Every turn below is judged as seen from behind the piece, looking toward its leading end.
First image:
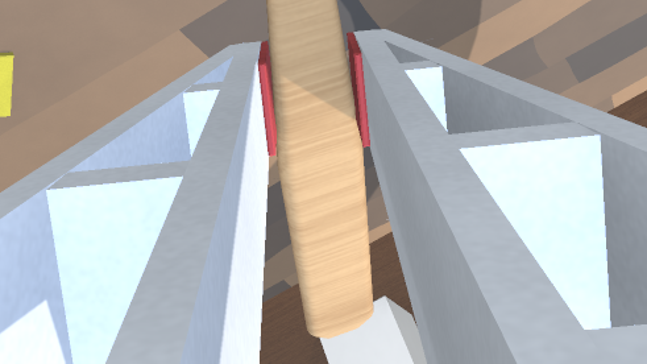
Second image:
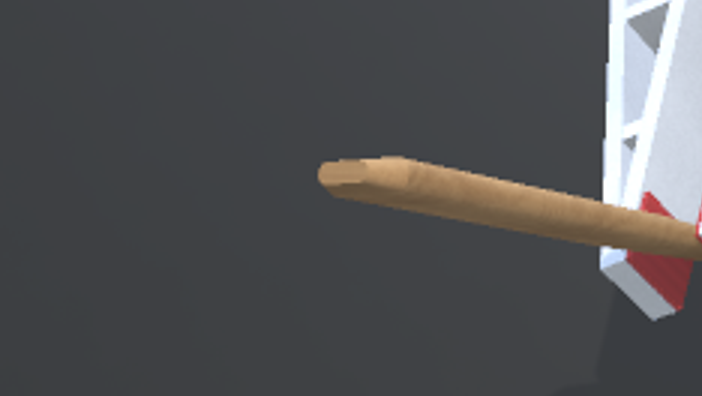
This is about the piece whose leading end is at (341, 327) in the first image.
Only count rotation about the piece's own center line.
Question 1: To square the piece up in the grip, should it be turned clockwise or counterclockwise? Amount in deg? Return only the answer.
clockwise, 15°
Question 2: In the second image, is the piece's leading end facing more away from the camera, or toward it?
toward
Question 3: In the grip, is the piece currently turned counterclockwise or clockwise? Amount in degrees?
counterclockwise, 15°
